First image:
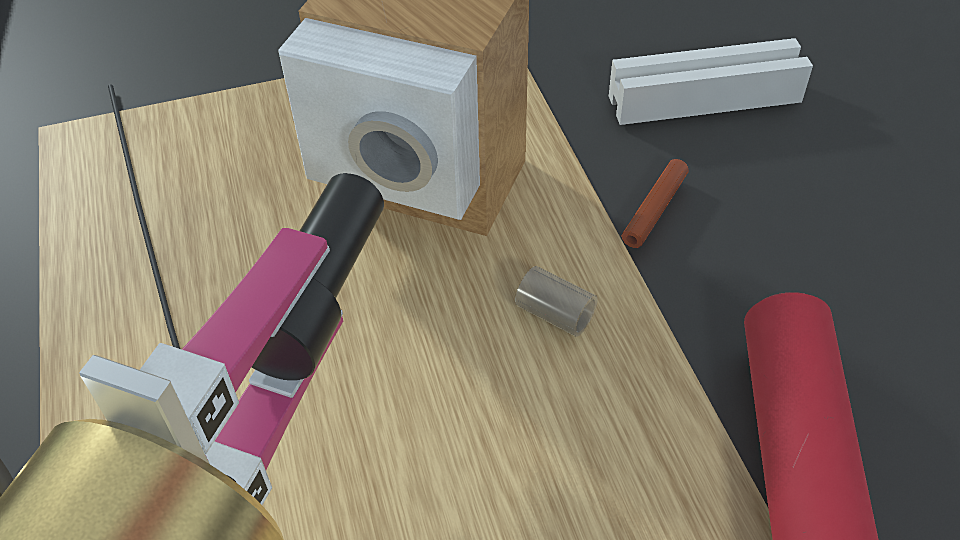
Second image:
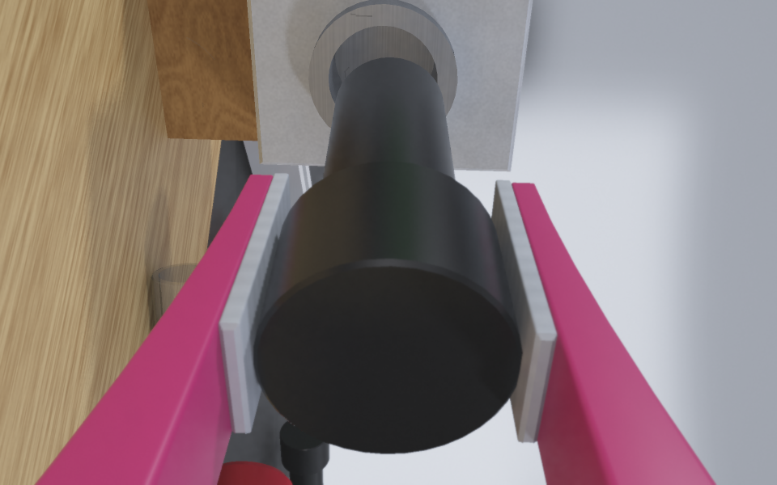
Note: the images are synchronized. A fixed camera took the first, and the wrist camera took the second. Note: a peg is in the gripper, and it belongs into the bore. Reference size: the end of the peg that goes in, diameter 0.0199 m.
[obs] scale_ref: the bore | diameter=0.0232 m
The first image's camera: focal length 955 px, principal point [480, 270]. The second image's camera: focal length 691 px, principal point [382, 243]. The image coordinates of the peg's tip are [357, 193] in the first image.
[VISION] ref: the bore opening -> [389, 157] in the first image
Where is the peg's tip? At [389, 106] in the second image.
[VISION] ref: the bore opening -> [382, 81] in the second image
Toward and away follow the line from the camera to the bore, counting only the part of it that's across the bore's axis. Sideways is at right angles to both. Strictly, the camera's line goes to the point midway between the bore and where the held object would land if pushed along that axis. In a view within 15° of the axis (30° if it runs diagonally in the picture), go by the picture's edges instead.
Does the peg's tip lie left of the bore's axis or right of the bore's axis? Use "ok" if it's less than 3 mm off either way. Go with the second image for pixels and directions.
ok
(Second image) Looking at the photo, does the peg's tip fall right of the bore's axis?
yes
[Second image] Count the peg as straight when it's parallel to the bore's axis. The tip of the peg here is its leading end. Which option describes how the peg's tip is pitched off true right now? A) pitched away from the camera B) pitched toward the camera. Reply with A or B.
B
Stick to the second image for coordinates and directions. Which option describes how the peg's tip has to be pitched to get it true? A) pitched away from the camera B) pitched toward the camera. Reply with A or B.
A
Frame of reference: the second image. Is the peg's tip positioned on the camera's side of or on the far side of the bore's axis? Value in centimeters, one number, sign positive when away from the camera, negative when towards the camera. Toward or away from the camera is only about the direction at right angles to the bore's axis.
-0.20
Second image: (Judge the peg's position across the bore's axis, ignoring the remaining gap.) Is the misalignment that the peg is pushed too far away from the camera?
No
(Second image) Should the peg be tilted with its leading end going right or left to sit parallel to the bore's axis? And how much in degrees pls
right, 1°
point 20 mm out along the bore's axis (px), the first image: [364, 196]
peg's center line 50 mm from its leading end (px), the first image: [294, 305]
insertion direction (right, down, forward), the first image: [0.36, -0.71, 0.60]
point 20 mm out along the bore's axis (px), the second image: [380, 114]
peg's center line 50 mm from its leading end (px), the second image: [388, 269]
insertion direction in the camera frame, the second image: [0.03, -0.52, 0.86]
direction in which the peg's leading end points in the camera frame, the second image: [0.01, -0.57, 0.82]
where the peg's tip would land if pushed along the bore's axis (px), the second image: [391, 72]
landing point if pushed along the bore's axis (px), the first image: [384, 152]
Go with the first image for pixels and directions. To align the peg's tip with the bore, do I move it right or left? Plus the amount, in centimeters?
right, 0.25 cm
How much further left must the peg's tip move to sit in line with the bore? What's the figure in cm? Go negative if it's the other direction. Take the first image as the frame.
-0.25
